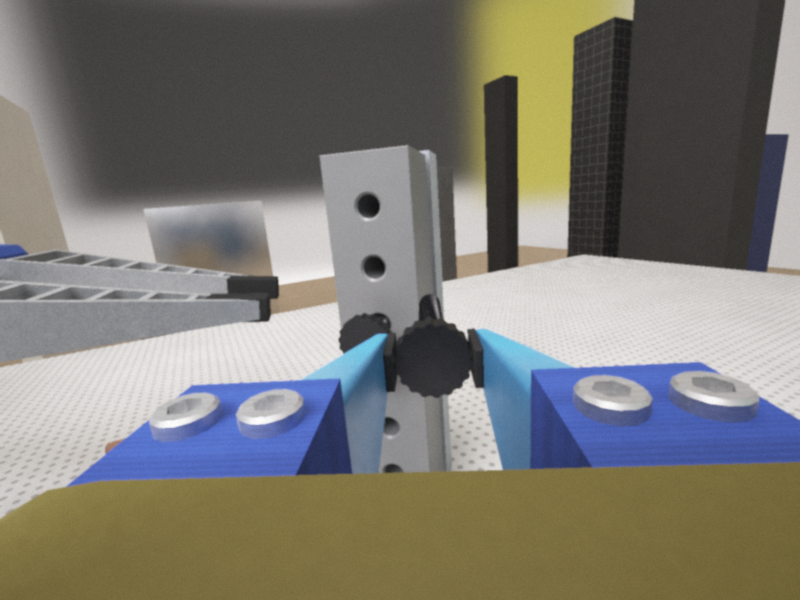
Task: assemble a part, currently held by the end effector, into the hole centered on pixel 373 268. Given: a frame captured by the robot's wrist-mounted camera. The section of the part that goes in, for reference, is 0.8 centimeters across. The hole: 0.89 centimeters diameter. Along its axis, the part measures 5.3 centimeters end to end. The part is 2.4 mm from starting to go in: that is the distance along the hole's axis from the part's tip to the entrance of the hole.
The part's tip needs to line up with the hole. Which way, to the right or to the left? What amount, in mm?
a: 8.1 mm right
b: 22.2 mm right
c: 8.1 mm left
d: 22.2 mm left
d
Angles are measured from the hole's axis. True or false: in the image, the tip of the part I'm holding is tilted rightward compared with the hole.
False
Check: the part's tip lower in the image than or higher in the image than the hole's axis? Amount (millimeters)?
Lower, 12.1 mm
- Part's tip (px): [429, 303]
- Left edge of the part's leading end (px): [419, 303]
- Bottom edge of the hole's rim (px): [374, 279]
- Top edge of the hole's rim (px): [373, 256]
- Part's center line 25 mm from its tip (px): [430, 324]
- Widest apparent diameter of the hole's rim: 23 px
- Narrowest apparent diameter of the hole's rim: 22 px
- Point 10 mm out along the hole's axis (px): [365, 273]
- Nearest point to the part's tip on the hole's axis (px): [371, 269]
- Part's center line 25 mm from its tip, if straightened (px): [417, 325]
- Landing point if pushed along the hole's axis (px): [430, 302]
